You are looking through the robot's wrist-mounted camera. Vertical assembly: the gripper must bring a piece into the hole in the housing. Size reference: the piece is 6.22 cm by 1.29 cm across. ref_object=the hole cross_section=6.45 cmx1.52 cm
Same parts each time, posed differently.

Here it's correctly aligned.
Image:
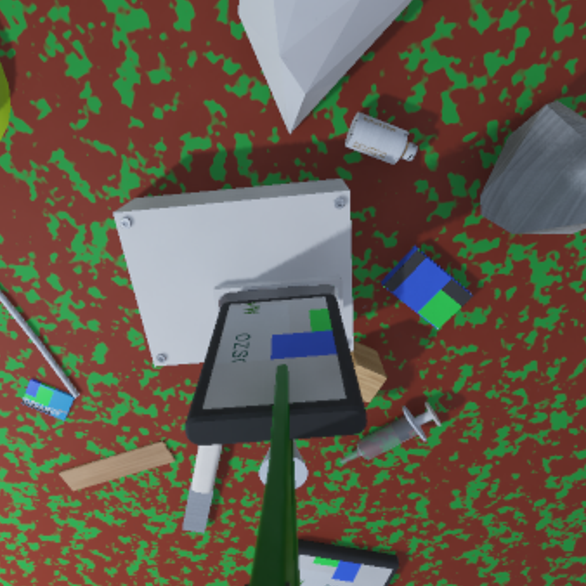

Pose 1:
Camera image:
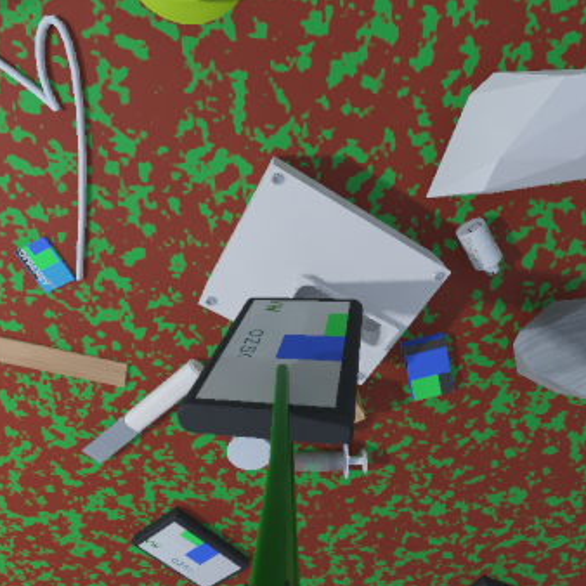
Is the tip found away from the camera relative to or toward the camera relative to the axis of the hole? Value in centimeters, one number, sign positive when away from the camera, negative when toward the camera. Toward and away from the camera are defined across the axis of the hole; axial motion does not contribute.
-2.37

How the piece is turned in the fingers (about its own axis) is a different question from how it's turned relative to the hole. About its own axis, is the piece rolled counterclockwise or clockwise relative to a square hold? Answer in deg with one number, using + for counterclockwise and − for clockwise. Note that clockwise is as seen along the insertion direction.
-2

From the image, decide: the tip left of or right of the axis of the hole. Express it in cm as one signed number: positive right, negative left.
-2.10

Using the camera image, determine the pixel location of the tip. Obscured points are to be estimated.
(303,308)

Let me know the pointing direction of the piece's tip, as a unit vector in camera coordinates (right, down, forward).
[0.19, -0.46, 0.87]

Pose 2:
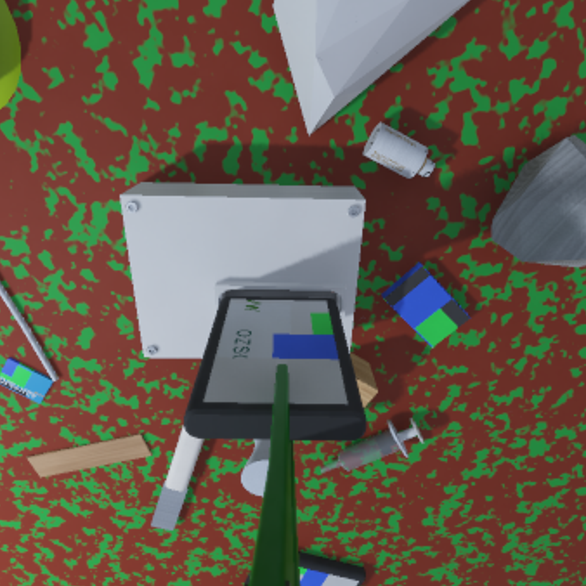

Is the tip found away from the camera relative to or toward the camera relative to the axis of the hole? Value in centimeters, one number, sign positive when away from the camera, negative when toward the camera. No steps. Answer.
+0.04

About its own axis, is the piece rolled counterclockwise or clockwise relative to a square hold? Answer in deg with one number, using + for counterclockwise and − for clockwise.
-6

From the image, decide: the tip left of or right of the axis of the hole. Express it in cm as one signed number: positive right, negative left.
-0.10

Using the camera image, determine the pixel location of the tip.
(278,307)

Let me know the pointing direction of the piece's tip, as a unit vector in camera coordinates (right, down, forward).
[0.00, -0.47, 0.88]
